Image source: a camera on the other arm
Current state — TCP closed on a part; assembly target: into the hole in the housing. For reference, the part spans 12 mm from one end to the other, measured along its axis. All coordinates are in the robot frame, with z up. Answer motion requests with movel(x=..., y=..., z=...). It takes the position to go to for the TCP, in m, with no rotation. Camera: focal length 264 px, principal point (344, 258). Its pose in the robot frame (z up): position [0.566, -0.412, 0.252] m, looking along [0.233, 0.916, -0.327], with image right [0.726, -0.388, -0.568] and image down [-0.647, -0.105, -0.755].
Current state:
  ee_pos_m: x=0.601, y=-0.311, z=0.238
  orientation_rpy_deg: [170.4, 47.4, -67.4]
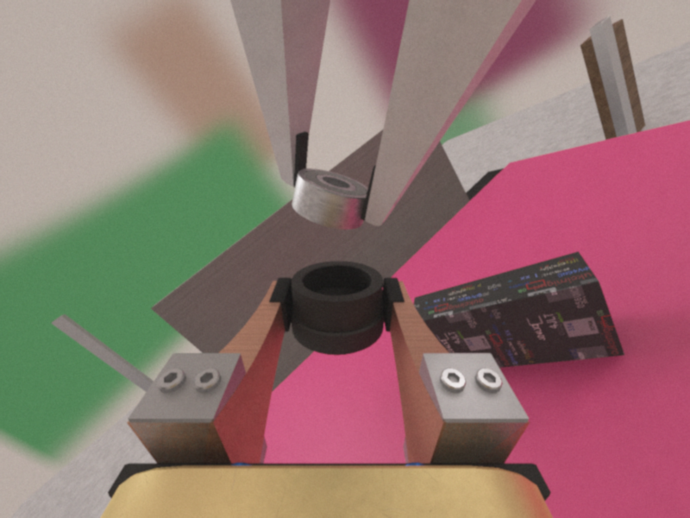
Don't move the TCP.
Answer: movel(x=0.601, y=-0.311, z=0.238)
